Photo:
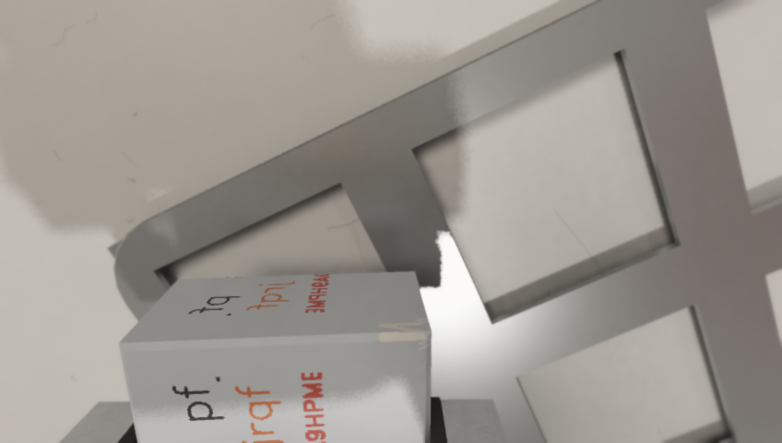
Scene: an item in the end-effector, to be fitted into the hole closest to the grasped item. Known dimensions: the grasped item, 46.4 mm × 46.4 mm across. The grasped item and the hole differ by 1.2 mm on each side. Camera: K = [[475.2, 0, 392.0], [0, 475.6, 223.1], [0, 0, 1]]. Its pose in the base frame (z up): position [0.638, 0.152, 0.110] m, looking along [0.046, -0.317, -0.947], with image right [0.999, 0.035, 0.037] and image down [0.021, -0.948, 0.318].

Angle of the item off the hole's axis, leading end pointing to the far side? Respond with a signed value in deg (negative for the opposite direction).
+2.6
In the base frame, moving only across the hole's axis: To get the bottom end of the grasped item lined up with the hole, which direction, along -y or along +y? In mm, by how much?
5 mm +y
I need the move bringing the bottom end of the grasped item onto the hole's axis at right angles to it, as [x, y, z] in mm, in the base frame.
[-4.3, 5.4, 0.0]
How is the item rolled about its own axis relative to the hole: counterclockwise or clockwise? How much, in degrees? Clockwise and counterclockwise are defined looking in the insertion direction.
24.7 degrees clockwise
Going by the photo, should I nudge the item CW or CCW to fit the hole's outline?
Nudge it 24.7° CCW.
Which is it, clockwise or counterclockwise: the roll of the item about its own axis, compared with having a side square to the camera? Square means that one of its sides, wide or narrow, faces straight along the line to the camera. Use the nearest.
Counterclockwise
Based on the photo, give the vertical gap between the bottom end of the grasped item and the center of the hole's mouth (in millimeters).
17
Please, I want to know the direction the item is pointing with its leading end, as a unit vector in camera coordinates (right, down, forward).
[-0.06, -0.28, 0.96]
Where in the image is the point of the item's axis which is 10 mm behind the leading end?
x=300, y=404
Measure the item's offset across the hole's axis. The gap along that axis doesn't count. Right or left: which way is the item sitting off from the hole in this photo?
right
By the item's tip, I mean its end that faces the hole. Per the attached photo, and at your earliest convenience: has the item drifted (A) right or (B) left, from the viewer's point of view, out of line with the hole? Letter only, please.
A
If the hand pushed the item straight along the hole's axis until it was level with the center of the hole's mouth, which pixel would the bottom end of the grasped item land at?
x=315, y=332
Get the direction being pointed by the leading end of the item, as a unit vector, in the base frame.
[-0.03, -0.04, -1.00]
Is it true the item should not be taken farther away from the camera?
Yes
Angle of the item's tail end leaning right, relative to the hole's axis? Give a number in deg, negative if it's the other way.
+0.8
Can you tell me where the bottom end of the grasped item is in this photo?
x=305, y=374
